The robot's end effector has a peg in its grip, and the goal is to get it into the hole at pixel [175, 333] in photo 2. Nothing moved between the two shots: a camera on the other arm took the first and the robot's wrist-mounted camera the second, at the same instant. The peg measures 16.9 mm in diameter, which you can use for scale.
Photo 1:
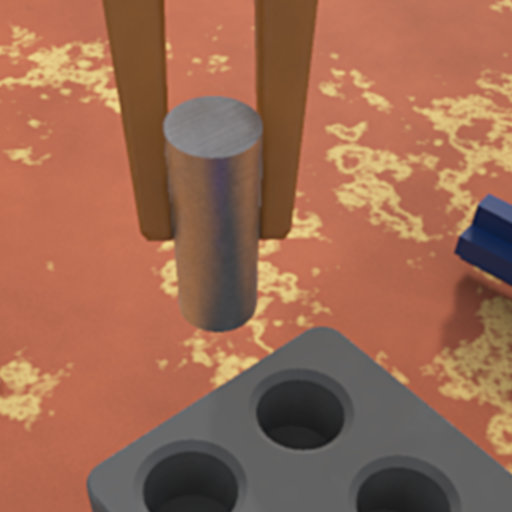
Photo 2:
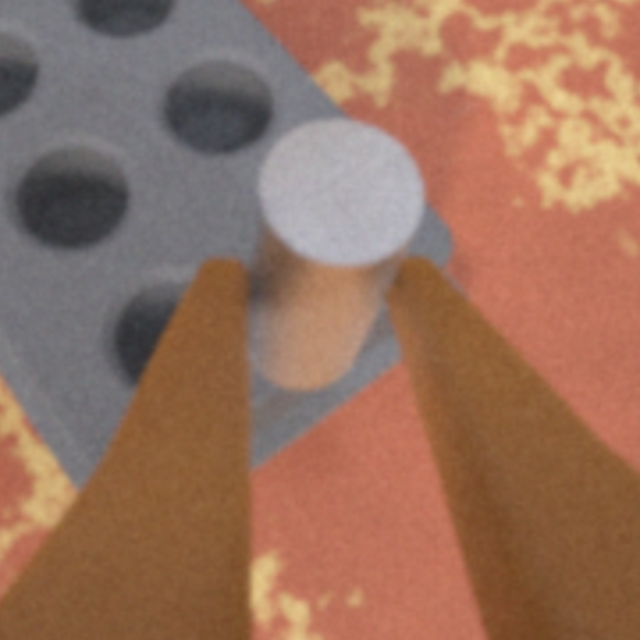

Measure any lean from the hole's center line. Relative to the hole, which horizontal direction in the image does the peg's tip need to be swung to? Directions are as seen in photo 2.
Right
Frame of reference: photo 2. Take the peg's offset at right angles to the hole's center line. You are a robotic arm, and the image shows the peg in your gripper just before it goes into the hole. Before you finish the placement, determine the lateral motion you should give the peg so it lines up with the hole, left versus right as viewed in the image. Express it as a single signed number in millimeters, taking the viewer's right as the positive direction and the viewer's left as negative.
-19.6 mm
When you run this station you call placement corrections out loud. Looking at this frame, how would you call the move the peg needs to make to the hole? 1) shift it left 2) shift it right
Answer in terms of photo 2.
1
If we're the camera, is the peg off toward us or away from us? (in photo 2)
toward us
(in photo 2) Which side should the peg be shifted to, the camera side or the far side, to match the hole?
The far side, 8.5 mm.
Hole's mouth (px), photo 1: x=301, y=409
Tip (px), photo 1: x=218, y=302
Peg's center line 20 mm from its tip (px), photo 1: x=216, y=231
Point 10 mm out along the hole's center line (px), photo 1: x=305, y=382
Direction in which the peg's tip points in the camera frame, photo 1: [-0.02, 0.54, 0.84]
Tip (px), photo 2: x=301, y=333
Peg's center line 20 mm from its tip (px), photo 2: x=317, y=279
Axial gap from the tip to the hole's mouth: 27.4 mm
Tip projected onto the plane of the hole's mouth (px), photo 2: x=289, y=383
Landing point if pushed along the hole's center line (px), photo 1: x=217, y=383
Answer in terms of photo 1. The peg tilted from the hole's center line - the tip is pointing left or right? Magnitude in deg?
1.3 degrees right
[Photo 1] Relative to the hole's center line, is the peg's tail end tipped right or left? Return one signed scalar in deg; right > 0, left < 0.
-1.3
